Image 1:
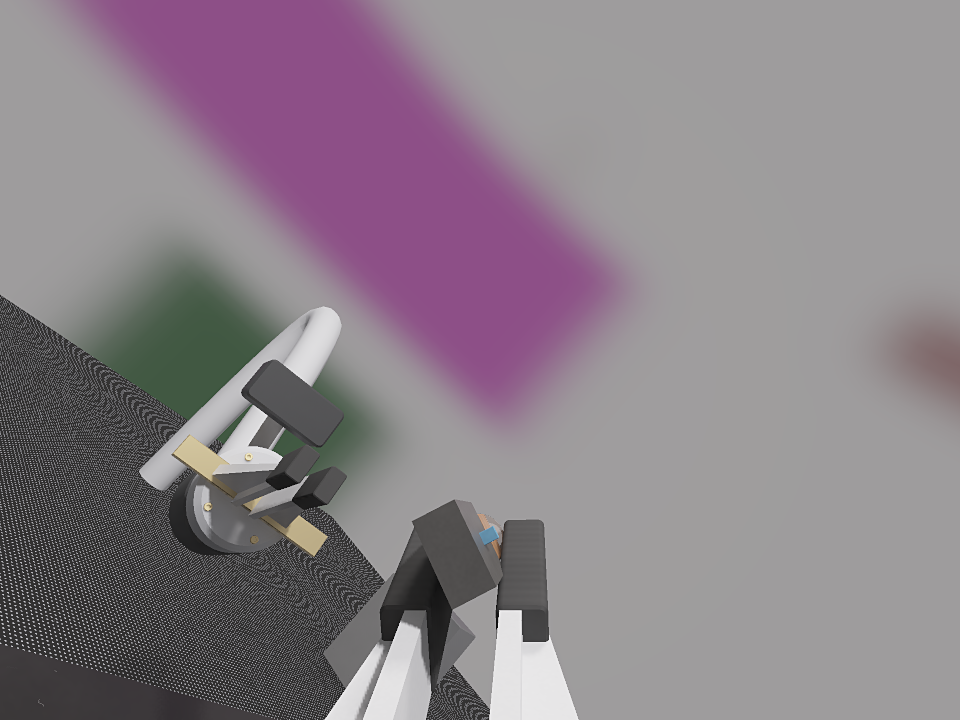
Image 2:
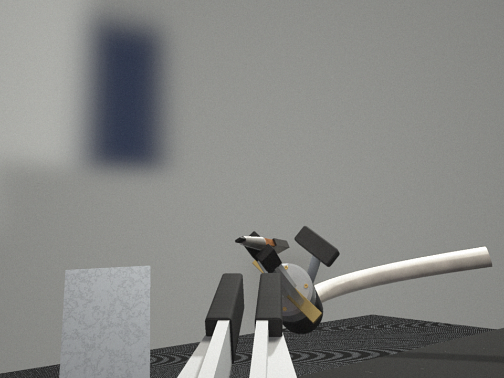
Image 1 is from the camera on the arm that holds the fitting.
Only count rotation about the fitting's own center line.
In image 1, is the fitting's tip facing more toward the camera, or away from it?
Away
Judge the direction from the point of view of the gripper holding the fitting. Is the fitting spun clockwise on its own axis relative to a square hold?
No
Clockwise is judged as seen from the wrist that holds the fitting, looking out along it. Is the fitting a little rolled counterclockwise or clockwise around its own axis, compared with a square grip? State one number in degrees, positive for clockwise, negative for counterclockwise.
-26
